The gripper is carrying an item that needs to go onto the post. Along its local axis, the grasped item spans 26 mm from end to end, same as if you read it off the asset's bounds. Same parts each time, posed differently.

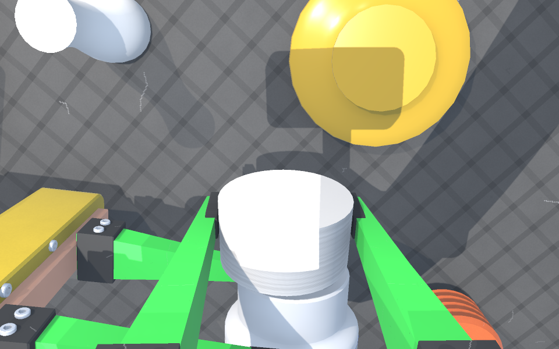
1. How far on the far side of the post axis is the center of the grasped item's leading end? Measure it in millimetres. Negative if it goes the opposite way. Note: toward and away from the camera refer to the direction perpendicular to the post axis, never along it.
+0.2

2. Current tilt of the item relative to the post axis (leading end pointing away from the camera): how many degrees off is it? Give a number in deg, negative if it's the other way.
+6

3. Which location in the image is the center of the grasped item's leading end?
(284, 254)

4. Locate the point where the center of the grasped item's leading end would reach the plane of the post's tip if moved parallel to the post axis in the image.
(283, 267)

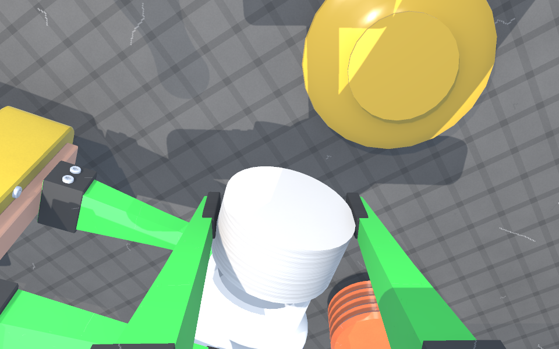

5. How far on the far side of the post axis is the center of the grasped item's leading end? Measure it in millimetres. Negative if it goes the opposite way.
+2.1

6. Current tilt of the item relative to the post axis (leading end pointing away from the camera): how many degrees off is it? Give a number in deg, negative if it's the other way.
0

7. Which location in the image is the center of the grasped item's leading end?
(273, 254)

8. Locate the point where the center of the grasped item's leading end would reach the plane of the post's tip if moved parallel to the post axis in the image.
(267, 270)
